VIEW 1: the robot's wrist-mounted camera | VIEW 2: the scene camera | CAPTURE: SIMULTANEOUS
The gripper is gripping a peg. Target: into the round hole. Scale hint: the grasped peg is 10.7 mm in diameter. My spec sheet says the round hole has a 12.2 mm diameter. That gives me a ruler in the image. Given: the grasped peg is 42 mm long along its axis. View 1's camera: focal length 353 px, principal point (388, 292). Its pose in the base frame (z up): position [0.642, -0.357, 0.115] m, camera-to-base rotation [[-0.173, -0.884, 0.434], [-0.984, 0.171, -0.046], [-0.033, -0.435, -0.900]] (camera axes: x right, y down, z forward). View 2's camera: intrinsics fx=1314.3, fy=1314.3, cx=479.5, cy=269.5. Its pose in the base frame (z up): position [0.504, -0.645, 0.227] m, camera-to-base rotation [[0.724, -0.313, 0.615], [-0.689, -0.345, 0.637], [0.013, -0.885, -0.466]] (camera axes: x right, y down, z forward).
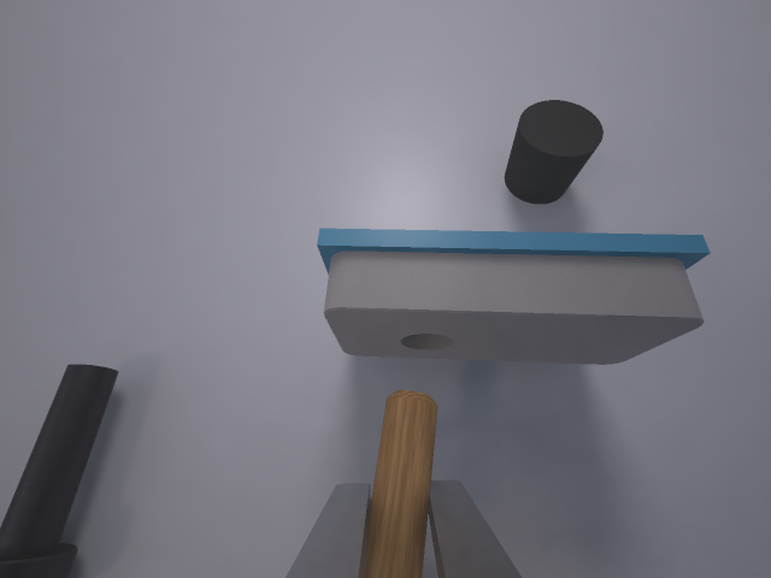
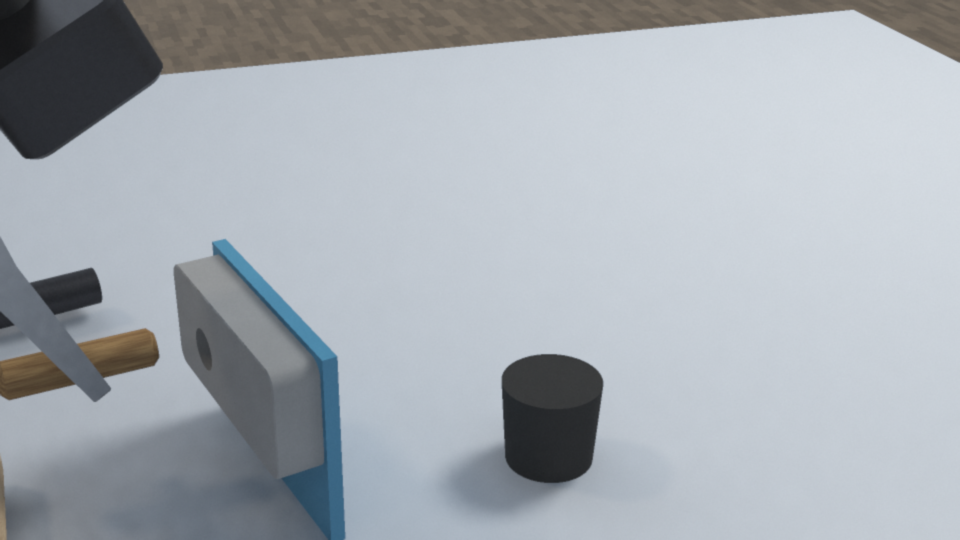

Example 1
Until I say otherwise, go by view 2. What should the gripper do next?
Tilt the peg's tail end 6.1° closer to the camera, pivoting on its tip. Shift the peg 4.4 mm down in the image and 0.9 mm closer to the camera. Then push it straight in.
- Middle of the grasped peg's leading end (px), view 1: (413, 393)
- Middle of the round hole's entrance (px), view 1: (426, 342)
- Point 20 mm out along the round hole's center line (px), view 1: (427, 435)
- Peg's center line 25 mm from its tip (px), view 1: (395, 535)
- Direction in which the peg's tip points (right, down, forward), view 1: [0.15, -0.90, 0.40]
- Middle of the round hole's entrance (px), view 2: (203, 349)
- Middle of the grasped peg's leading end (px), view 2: (156, 345)
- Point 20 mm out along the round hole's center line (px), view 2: (133, 368)
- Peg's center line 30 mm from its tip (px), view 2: (43, 371)
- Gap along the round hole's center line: 12.3 mm
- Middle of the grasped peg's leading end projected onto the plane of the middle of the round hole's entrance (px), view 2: (198, 334)
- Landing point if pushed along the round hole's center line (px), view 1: (414, 337)
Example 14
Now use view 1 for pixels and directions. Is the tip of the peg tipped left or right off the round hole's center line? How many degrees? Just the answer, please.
Right, 6.2°
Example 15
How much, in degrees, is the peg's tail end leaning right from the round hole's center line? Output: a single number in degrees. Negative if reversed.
-6.2
